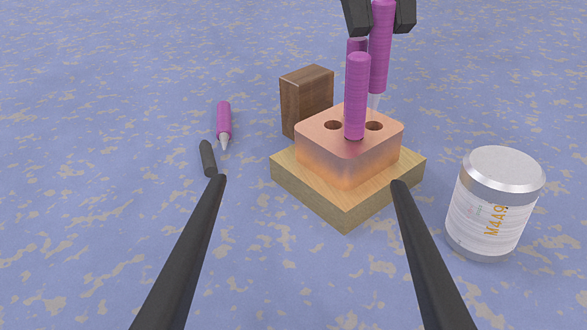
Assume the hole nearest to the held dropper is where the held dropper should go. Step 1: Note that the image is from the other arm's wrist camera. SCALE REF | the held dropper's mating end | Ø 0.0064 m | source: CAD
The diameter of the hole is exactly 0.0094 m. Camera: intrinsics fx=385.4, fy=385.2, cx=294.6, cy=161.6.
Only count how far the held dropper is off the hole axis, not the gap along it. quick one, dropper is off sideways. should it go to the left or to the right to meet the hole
to the right
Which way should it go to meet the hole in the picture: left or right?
Right
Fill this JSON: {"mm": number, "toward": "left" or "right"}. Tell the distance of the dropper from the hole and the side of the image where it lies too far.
{"mm": 0.9, "toward": "left"}
